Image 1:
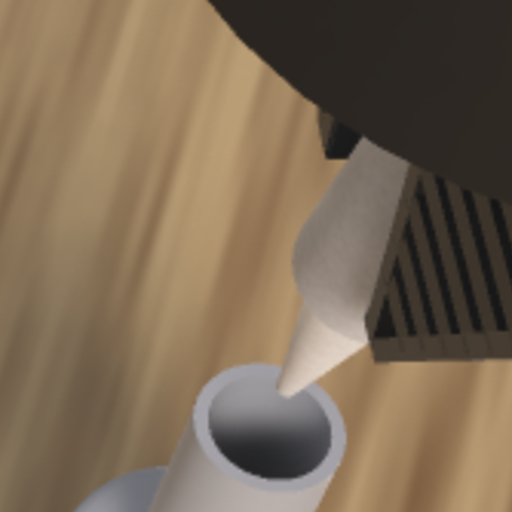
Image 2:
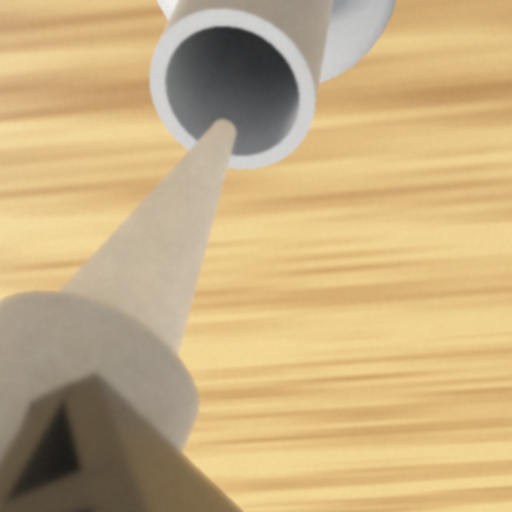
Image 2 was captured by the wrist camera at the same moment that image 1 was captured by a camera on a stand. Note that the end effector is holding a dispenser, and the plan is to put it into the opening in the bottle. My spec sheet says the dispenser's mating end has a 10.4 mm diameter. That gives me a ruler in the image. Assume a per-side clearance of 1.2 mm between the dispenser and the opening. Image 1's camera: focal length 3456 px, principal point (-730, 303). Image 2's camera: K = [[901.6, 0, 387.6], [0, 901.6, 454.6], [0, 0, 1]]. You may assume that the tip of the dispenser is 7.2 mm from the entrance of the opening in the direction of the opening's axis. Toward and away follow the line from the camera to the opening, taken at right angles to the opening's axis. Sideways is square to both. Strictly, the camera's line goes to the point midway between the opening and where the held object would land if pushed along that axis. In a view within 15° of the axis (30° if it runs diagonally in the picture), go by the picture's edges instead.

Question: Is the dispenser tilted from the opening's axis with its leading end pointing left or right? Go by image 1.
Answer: left

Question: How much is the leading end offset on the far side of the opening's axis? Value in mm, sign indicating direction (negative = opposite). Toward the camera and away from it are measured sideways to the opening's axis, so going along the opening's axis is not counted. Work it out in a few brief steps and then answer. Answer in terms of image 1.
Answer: Image 1: leading end at (286, 387), opening at (269, 427)
Image 2: leading end at (225, 129), opening at (232, 94)
Let g be the gap along the axis, d the offset away from image 1's camera, and s the offset to the right in image 1
s ≈ -0.2 mm
In image 1 it looks 4.4 mm out along the axis: 0.57 g + 0.82 d = 4.4
In image 2 it looks 3.1 mm out along the axis: 0.46 g - 0.32 d + 0.83 s = 3.1
Solving: g = 7.3 mm, d = 0.3 mm
=> 0.3

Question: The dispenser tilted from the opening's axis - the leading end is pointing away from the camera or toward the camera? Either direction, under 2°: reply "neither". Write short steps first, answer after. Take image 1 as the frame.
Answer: Leading end at (286, 387)
30 mm back along its center line: (372, 272)
If it were straight, that would be at (366, 220)
The difference has a component of 41.7 px toward the camera
At about 8.37 px/mm, that's 41.7 / 8.37 = 5.0 mm
Its rear end leans asin(5.0 / 30) = 10° that way, so its leading end points away from the camera
=> away
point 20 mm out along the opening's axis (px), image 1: (319, 322)
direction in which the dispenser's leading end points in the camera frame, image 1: [0.00, 0.38, 0.92]
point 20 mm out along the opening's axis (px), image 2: (197, 210)
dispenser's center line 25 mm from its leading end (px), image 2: (121, 320)
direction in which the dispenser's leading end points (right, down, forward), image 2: [0.19, -0.77, 0.60]
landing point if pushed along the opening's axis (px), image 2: (236, 92)
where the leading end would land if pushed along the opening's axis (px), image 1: (269, 424)

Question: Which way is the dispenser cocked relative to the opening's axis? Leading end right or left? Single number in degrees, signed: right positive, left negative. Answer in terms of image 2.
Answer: 7

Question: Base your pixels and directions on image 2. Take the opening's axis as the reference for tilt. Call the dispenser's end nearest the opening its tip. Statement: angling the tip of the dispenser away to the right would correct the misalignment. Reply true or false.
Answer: false

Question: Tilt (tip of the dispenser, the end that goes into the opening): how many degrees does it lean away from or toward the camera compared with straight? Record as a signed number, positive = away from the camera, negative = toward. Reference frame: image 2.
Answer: -8°

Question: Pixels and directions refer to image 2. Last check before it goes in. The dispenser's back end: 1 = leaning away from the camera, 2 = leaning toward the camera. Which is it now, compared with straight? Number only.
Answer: 1
